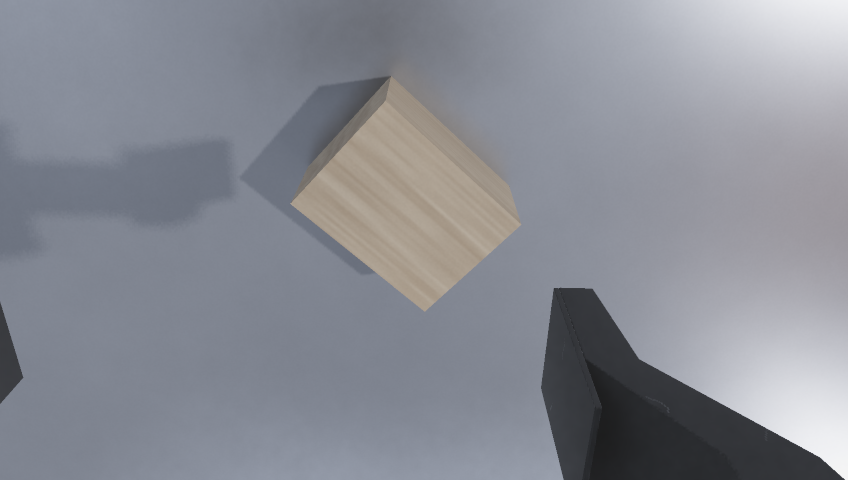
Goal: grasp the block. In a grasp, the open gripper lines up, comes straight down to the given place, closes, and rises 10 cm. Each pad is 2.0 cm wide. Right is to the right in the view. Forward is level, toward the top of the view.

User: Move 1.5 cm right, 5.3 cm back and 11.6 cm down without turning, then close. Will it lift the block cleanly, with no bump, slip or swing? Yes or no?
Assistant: No
